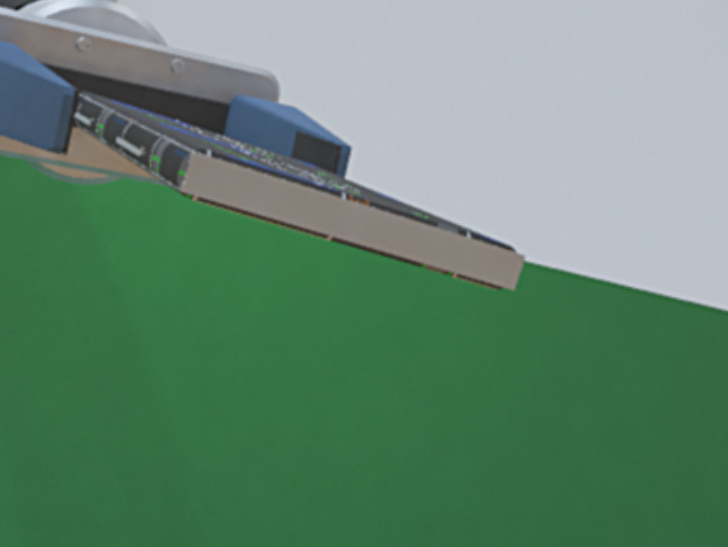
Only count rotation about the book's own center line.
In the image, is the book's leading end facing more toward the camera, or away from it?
Toward
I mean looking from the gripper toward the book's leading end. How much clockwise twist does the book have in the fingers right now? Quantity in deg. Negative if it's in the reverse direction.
-6
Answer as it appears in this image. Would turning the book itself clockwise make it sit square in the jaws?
No
